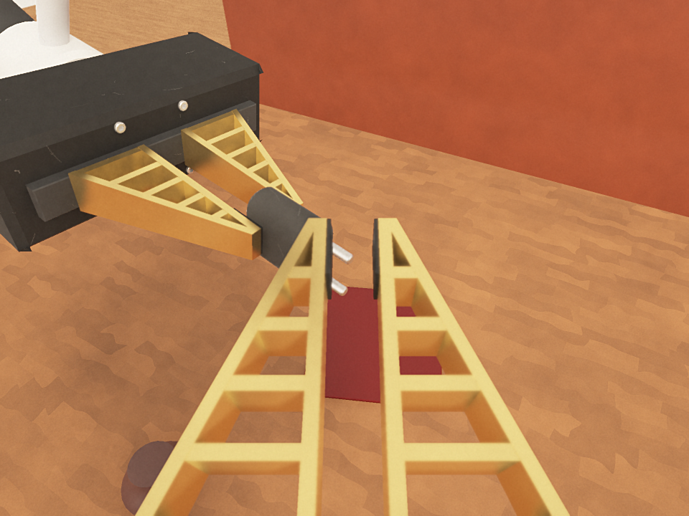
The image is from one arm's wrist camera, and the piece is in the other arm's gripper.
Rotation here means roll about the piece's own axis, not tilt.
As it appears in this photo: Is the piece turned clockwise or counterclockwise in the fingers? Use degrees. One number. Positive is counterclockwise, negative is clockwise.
0
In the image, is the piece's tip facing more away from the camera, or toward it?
toward
